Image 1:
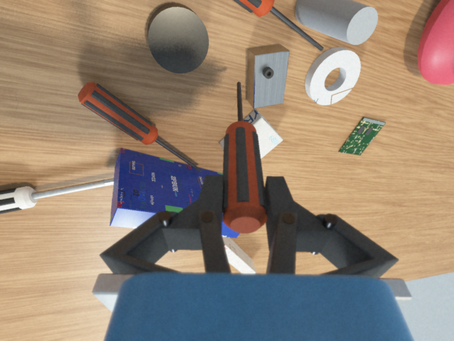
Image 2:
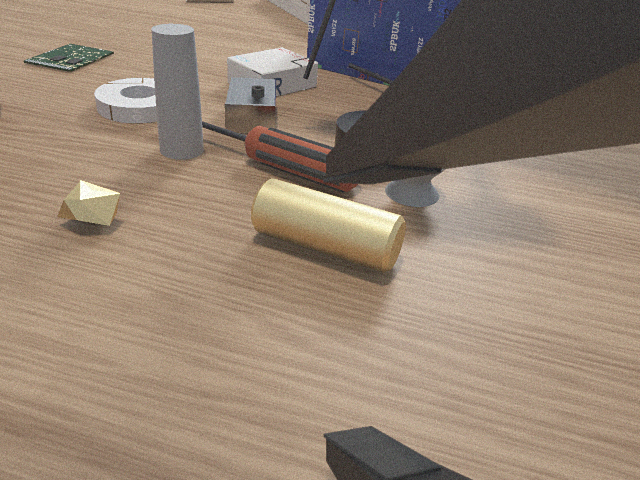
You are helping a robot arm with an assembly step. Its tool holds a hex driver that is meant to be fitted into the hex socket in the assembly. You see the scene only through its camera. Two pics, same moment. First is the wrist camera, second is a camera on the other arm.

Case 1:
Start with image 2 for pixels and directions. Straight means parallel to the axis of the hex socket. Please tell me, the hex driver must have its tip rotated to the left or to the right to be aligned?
To the right.
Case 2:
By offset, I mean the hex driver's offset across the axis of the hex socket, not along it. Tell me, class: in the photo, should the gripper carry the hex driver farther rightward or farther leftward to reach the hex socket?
It should carry it farther leftward.
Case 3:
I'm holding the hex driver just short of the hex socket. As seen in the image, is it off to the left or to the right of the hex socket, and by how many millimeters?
To the right, 27.6 mm
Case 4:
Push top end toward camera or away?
toward
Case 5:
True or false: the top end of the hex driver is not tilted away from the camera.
False
